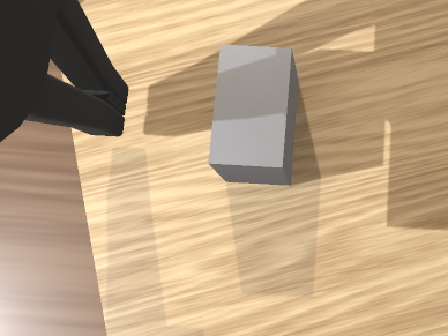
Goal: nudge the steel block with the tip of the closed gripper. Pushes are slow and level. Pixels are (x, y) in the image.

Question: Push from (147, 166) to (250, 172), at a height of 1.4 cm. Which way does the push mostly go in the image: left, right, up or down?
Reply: right

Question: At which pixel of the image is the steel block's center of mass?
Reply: (257, 118)

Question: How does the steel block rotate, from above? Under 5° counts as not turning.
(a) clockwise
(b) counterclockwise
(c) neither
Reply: b
